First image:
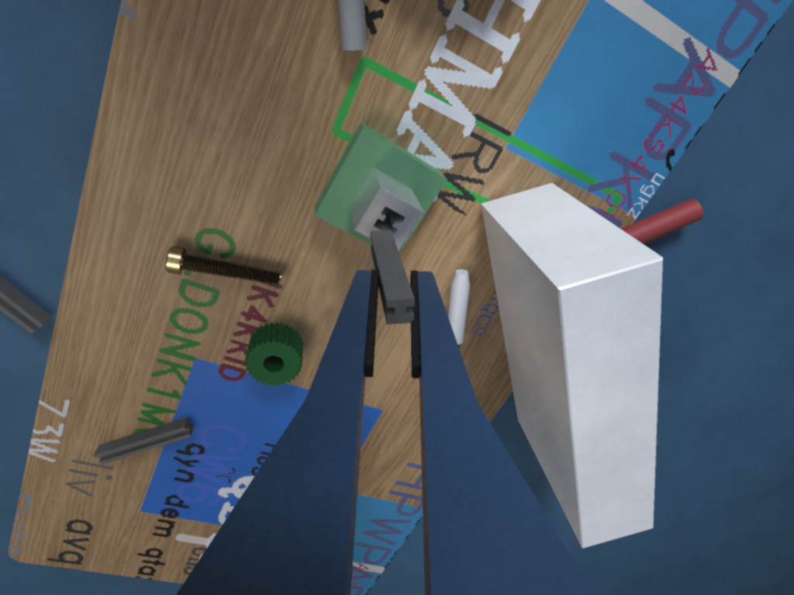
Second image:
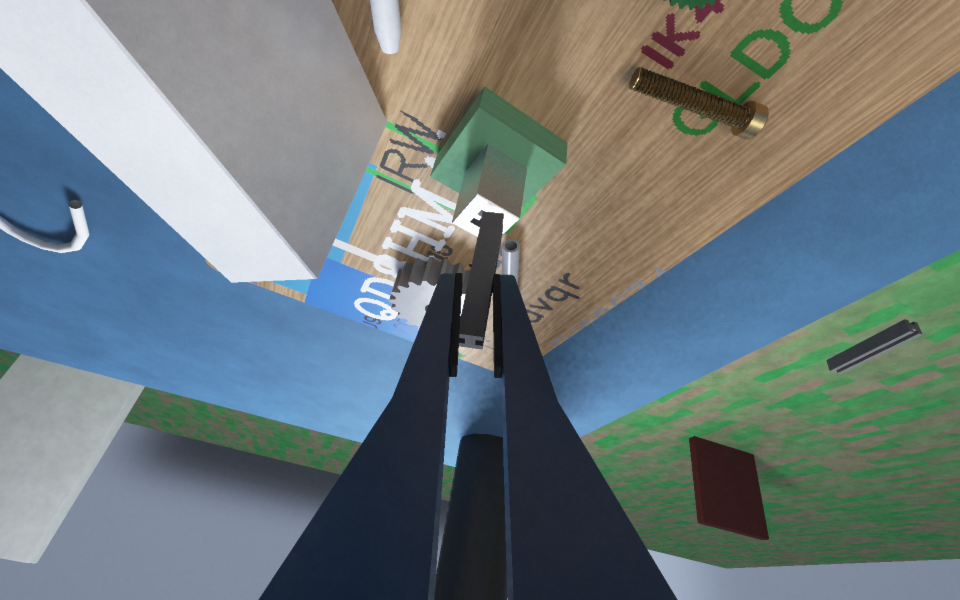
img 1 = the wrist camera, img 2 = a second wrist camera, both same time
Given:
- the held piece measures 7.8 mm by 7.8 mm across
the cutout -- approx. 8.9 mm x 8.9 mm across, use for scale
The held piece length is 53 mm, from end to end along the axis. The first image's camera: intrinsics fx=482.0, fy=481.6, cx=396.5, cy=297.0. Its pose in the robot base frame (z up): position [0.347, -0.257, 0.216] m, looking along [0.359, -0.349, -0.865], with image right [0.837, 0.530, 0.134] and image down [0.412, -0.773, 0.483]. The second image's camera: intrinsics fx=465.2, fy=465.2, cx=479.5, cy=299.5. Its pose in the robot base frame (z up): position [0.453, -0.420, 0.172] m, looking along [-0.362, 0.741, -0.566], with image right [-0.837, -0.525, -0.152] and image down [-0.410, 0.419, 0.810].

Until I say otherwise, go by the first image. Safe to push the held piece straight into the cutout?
Not yet. Twist the held piece 32° clockwise, as seen from its tail end. Move the held piece 5.1 mm right and 4.5 mm to the near side. Then slide it straight in.
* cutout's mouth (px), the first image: (389, 221)
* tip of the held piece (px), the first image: (380, 240)
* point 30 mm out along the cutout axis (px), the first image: (400, 253)
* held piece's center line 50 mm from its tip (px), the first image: (399, 307)
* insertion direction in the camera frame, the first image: [-0.13, -0.48, 0.87]
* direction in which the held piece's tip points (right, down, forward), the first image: [-0.13, -0.48, 0.87]
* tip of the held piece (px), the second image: (493, 219)
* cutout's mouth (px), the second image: (484, 221)
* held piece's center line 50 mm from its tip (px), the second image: (471, 334)
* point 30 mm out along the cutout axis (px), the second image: (472, 282)
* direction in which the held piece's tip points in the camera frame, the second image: [0.15, -0.81, 0.57]
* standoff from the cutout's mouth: 4.4 mm
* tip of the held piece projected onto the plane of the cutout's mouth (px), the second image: (494, 211)
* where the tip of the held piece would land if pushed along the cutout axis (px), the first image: (379, 236)

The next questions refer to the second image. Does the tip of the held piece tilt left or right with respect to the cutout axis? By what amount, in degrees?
0°
